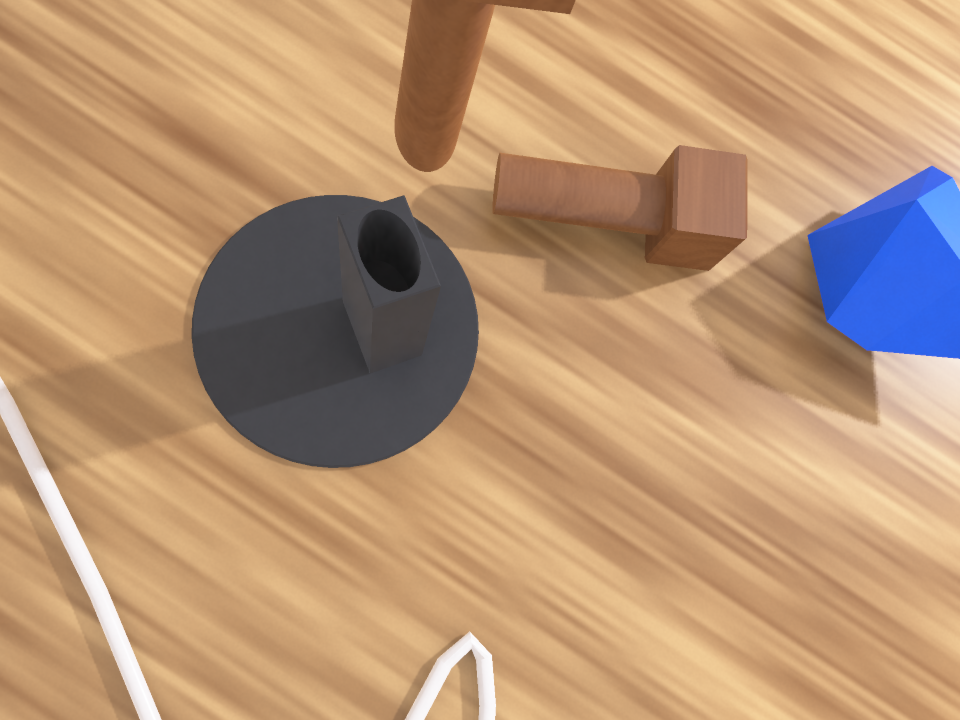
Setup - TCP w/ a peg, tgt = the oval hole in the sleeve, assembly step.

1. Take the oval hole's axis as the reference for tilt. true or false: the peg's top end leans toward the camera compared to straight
false
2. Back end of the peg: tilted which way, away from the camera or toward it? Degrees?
Away from the camera, 4°
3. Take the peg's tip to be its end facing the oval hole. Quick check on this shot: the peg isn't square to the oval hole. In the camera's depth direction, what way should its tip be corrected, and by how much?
Away from the camera, 4°
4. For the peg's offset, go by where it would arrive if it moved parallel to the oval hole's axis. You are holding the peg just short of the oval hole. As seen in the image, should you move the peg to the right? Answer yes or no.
No
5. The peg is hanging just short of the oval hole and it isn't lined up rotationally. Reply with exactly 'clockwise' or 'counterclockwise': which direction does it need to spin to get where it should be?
counterclockwise
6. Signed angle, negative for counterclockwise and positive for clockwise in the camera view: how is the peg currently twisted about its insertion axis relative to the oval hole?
23°
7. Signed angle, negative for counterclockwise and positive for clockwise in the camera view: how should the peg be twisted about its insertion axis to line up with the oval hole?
-23°
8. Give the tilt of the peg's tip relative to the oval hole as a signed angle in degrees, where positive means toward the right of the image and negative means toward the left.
-2°
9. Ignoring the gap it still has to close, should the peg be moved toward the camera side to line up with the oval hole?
Yes
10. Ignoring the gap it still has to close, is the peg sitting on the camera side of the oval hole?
No
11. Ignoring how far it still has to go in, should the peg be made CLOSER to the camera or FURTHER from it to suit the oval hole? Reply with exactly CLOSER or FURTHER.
CLOSER
